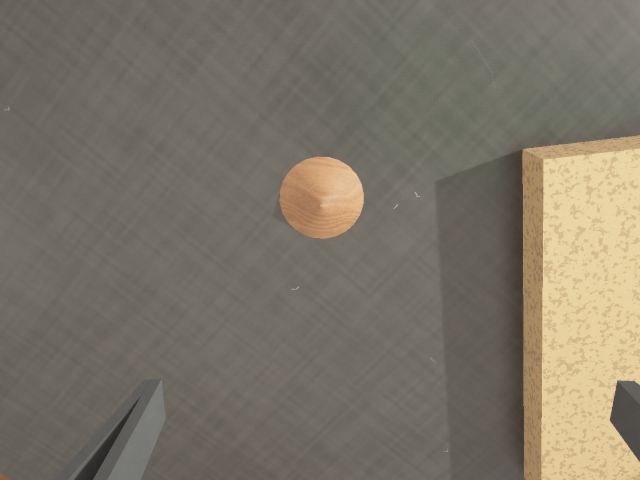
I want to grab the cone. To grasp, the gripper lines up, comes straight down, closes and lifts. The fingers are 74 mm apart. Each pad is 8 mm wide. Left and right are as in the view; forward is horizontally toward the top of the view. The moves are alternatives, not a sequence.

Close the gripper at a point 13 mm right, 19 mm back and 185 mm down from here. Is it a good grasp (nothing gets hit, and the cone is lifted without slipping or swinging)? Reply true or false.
false

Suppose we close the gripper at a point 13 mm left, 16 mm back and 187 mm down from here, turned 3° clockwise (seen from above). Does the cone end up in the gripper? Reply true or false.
false

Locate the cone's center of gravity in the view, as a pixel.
[321, 200]
